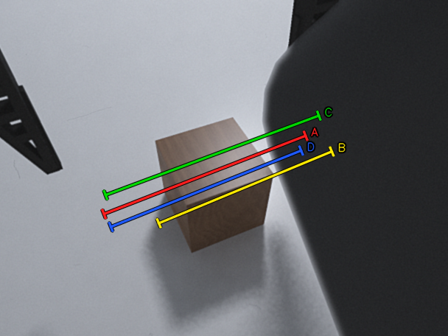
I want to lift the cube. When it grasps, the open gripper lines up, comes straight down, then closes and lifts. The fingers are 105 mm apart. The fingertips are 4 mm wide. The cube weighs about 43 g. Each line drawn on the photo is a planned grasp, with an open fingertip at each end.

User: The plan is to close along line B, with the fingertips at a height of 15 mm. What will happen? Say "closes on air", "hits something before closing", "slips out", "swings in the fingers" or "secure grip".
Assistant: secure grip
